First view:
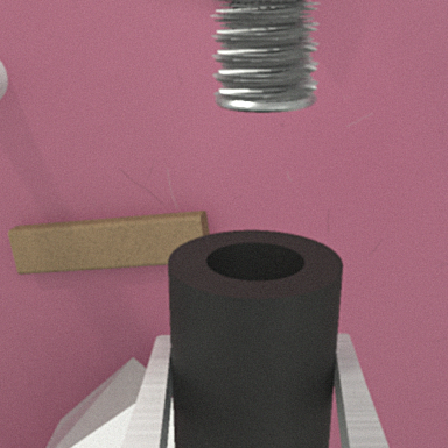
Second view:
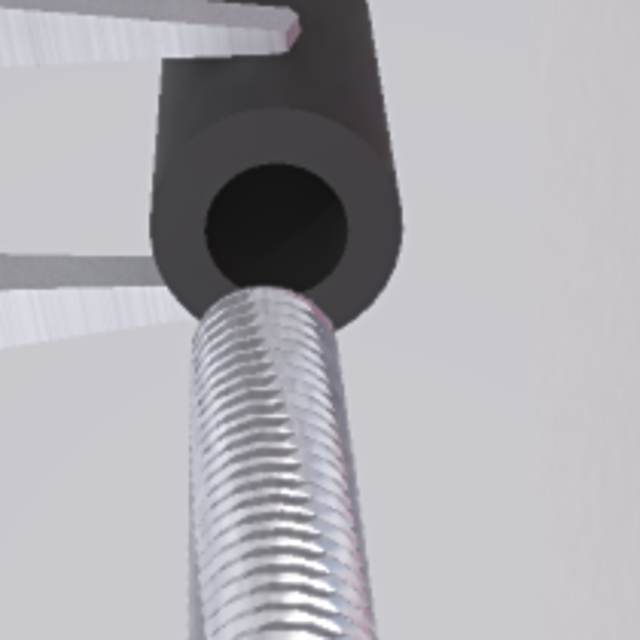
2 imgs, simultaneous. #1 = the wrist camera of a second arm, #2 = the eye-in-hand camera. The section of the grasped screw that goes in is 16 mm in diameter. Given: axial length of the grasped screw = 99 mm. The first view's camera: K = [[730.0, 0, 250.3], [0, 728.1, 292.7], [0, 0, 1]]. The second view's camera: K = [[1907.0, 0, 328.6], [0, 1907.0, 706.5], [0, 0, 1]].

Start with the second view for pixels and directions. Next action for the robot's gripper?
Tilt the grasped screw's back end 2.1 degrees away from the camera, pivoting on its tip. Shift the grasped screw 1.9 mm right and 1.2 mm toward the camera. Then slide it straight in.
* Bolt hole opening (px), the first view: (255, 260)
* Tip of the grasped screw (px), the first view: (266, 103)
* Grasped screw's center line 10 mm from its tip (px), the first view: (265, 33)
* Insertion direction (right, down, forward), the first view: [-0.02, 0.90, 0.43]
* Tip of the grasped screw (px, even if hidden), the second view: (263, 352)
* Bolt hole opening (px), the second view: (276, 231)
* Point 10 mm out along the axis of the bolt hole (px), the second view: (278, 270)
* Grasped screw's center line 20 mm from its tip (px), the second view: (270, 444)
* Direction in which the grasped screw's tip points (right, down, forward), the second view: [-0.06, -0.60, 0.80]
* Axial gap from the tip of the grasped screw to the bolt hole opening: 26.6 mm
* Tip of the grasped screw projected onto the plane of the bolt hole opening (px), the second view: (260, 242)
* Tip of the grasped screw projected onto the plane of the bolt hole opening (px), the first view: (261, 265)

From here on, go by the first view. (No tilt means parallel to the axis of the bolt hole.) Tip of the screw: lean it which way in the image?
Left

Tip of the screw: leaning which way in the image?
Right
